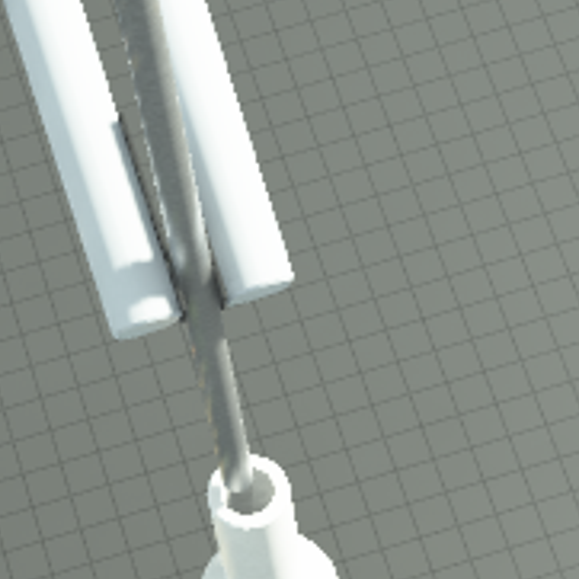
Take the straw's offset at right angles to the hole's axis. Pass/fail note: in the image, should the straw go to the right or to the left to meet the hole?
To the right
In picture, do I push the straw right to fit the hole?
Yes
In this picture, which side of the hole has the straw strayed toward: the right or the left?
It has strayed toward the left.
